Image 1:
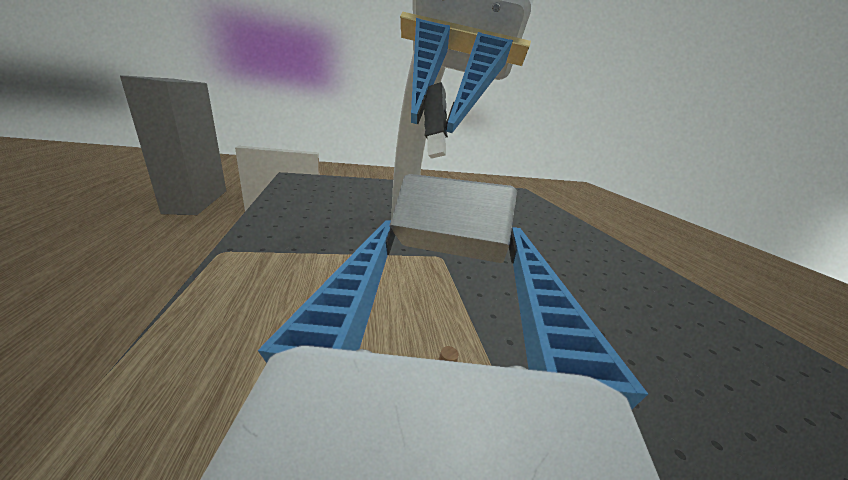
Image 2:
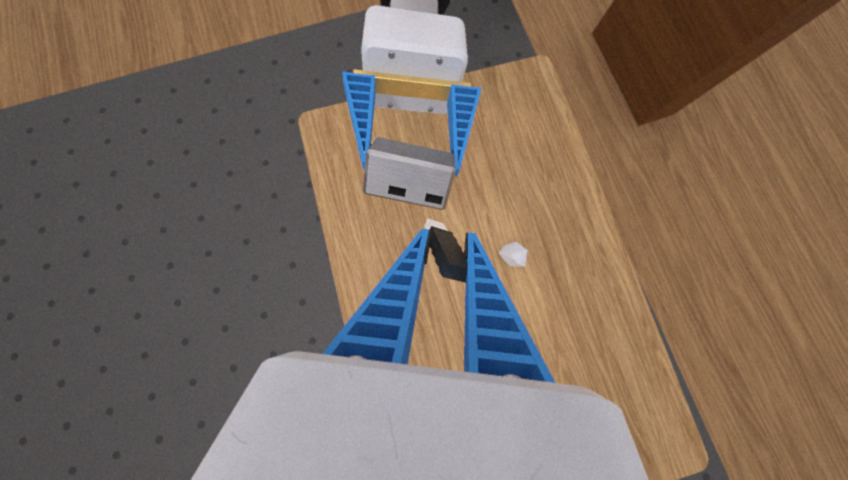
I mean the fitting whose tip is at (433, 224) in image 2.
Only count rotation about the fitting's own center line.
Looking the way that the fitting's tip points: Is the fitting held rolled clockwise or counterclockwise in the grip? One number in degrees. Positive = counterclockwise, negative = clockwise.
-22

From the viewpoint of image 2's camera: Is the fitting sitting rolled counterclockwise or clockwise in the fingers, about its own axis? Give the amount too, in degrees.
22° clockwise

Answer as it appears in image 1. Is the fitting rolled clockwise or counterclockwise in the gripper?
Counterclockwise

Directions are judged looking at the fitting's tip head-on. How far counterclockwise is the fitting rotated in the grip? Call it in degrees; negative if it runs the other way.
22
